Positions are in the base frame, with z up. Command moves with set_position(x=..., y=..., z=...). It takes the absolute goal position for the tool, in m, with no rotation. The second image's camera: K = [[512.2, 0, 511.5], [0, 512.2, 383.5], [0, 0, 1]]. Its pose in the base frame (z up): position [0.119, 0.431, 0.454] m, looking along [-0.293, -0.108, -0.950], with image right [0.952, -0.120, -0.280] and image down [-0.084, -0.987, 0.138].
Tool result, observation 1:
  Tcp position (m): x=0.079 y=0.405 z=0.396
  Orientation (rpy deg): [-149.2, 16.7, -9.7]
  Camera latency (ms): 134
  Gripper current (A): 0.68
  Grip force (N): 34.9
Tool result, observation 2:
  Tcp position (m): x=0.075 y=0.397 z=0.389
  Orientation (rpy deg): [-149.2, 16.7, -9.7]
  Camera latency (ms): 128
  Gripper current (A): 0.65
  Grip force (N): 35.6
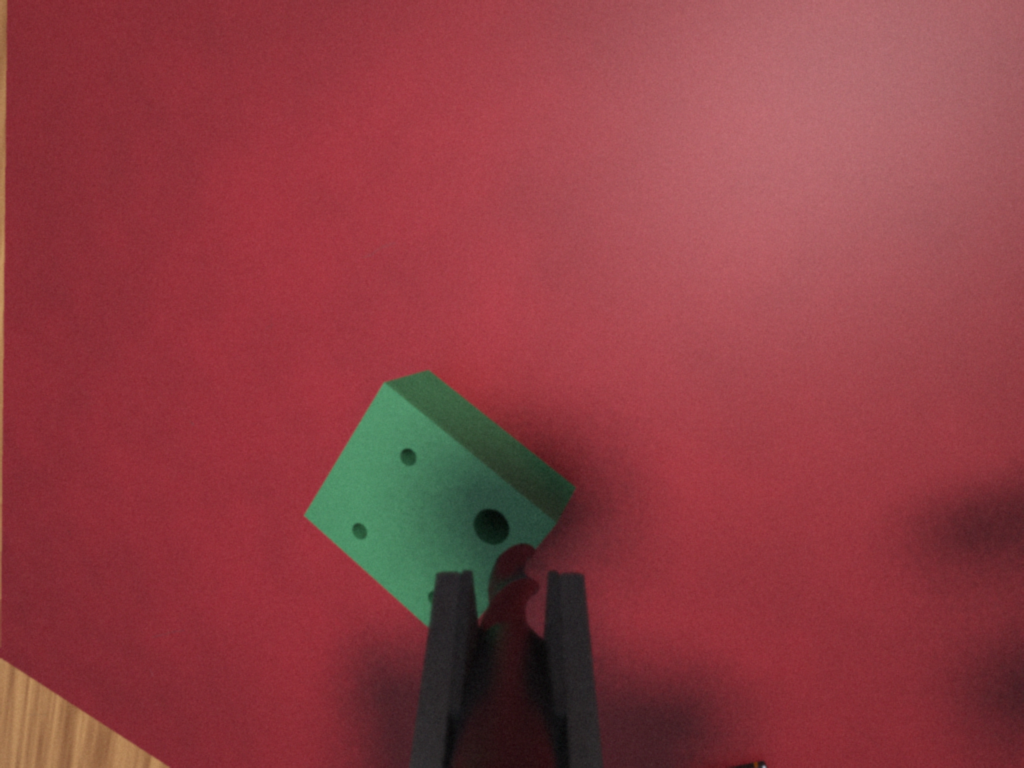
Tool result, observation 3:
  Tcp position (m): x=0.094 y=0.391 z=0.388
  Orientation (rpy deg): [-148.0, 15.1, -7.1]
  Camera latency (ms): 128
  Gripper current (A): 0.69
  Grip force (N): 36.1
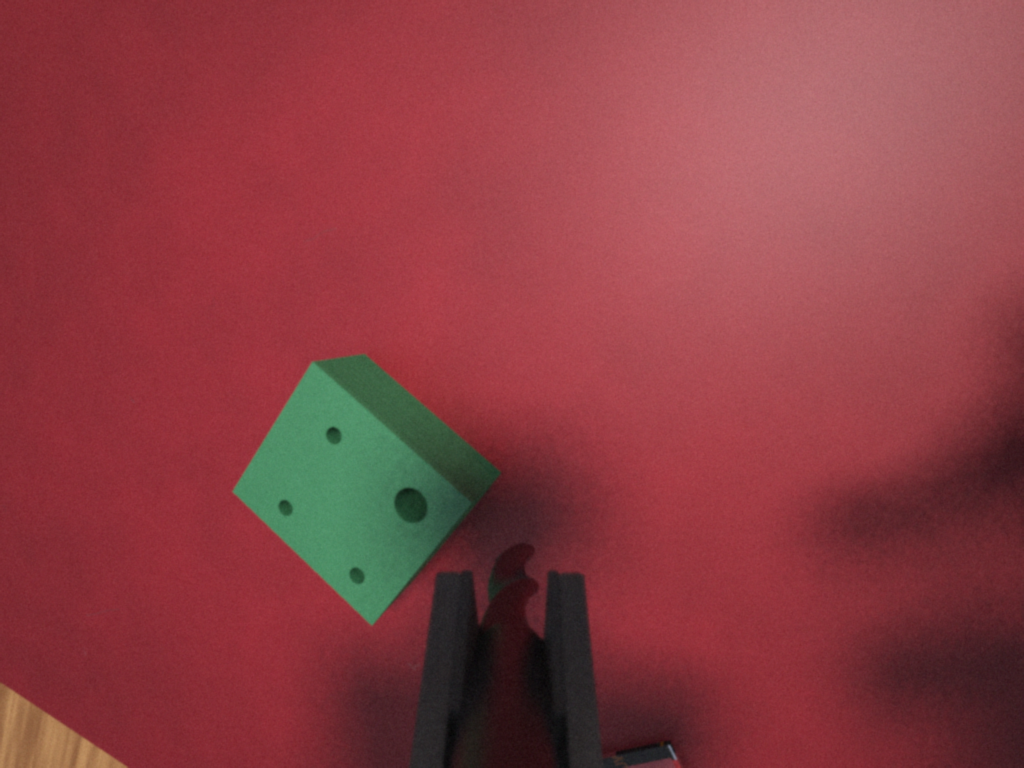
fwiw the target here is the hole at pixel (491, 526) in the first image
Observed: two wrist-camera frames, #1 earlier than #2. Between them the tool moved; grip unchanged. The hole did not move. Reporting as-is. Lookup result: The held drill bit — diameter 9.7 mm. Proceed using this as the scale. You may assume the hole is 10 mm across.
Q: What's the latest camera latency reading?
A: 128 ms
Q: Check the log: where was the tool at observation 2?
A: x=0.075 y=0.397 z=0.389
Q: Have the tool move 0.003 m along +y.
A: set_position(x=0.094, y=0.394, z=0.388)
